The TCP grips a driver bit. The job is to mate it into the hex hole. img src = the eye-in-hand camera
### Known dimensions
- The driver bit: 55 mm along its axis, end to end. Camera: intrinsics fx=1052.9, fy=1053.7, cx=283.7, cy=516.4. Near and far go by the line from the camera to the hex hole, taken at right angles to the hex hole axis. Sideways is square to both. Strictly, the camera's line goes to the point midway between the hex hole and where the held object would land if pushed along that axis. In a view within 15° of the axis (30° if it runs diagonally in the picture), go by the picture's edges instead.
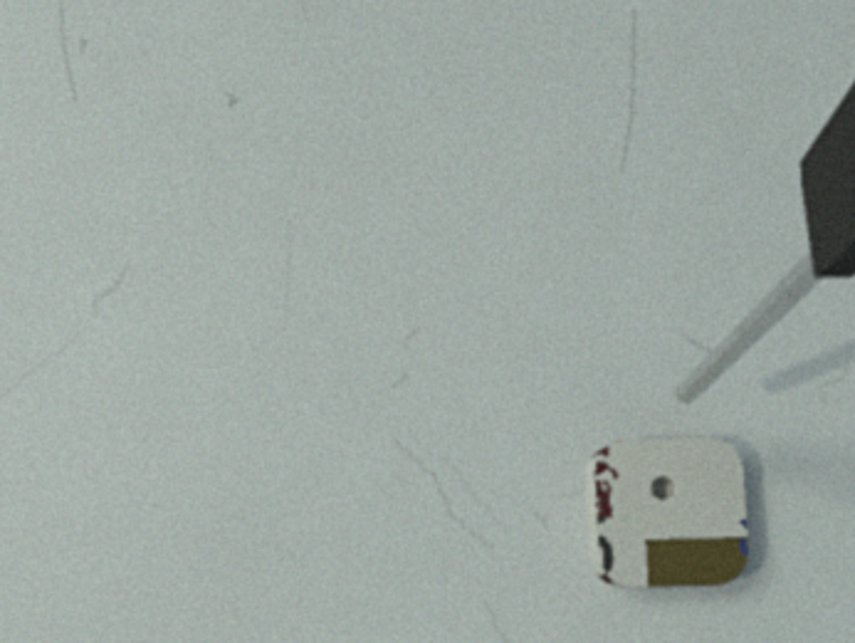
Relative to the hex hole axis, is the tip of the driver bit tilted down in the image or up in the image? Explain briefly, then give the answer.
Tip at (685, 394)
30 mm back along its center line: (784, 296)
If it were straight, that would be at (789, 337)
The difference has a component of 39.5 px up in the image
At about 8.96 px/mm, that's 39.5 / 8.96 = 4.4 mm
Its rear end leans asin(4.4 / 30) = 8° that way, so its tip points down in the image
So: Down

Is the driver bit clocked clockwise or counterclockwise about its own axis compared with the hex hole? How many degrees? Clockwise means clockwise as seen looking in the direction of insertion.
Can't tell exactly from this view: probably between 10 deg clockwise and 19 deg counterclockwise. A closer look or another angle would help.

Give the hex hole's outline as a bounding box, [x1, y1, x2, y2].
[651, 475, 675, 500]

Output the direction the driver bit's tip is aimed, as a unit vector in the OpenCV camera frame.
[0.00, 0.25, 0.97]

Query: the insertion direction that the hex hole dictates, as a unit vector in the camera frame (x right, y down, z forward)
[-0.01, 0.10, 1.00]

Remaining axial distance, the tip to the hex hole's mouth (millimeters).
14.7 mm

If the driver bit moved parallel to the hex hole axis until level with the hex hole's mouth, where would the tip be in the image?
(648, 414)
